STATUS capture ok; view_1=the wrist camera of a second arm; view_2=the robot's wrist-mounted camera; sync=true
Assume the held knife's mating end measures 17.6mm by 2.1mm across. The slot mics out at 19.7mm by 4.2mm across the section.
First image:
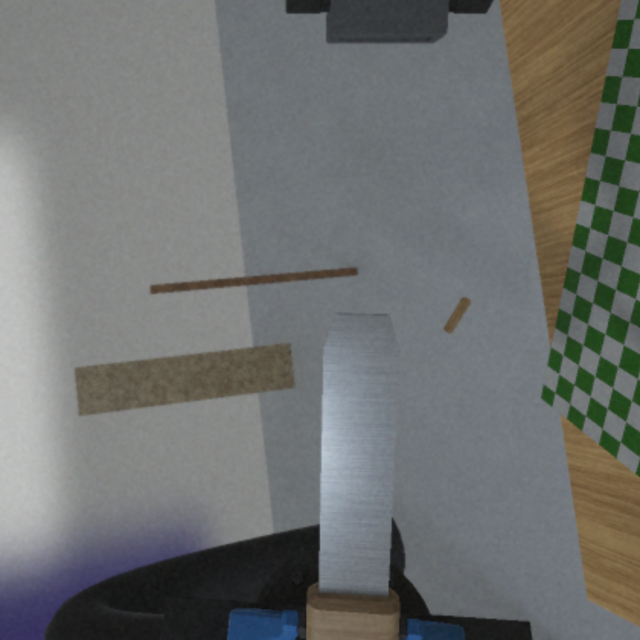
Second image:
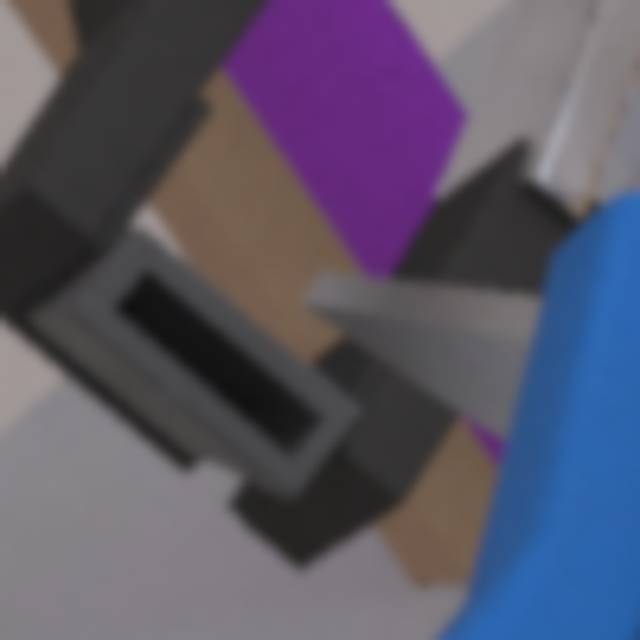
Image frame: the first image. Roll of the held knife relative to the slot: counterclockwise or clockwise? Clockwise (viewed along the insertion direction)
counterclockwise
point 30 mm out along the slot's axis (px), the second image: (302, 388)
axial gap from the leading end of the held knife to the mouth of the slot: 60.2 mm
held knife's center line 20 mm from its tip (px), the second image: (486, 378)
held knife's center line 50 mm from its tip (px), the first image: (355, 508)
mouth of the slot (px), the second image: (219, 364)
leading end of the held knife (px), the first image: (362, 314)

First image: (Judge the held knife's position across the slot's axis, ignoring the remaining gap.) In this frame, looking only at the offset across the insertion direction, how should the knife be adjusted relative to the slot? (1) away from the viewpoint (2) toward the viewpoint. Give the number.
1

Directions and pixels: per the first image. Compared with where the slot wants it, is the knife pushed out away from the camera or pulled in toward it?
Pulled in
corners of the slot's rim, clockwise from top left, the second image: (147, 266), (326, 417), (292, 460), (111, 309)
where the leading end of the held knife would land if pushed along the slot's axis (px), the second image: (209, 317)
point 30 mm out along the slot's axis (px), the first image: (379, 181)
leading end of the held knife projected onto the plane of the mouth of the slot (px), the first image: (371, 37)
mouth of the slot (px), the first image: (384, 39)
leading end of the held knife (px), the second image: (396, 358)

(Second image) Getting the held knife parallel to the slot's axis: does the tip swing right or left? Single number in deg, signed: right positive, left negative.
0
